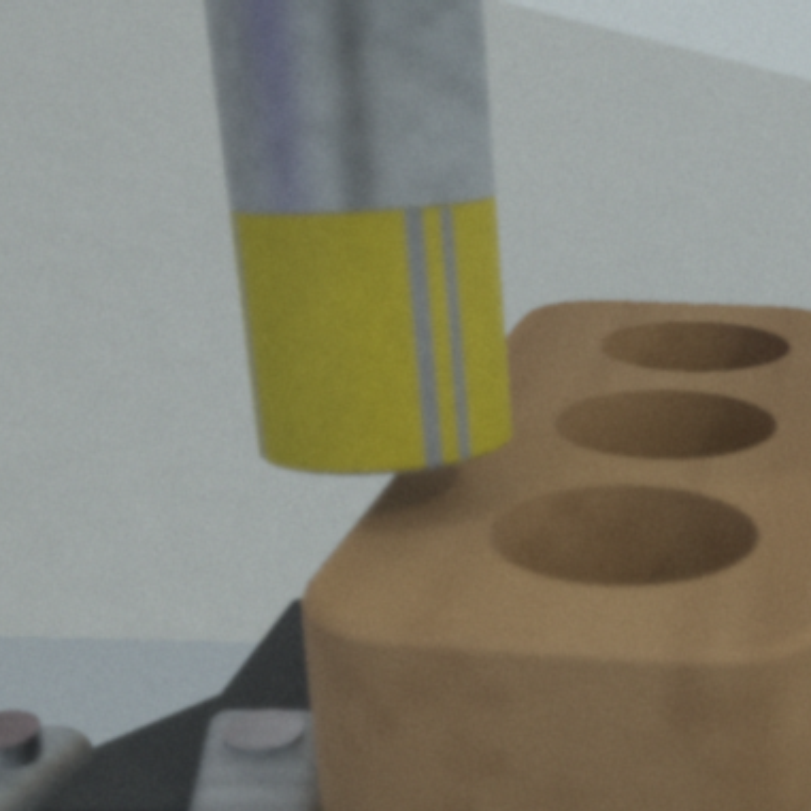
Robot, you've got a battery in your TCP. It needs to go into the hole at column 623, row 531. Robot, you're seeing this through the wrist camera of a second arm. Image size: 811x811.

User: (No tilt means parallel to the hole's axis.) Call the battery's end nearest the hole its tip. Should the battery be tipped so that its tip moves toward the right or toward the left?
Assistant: Its tip should move toward the left.

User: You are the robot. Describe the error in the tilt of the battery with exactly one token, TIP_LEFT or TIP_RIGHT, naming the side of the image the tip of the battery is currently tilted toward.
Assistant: TIP_RIGHT

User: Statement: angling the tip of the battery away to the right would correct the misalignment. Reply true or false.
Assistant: false

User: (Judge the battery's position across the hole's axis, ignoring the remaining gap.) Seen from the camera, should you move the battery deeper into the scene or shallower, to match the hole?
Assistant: Shallower

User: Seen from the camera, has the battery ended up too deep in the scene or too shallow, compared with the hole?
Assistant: Too deep

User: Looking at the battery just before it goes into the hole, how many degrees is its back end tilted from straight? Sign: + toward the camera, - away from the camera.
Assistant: -6°

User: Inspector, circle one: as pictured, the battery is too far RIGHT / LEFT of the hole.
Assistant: Left

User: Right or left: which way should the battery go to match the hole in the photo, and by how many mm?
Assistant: Right, 13.0 mm
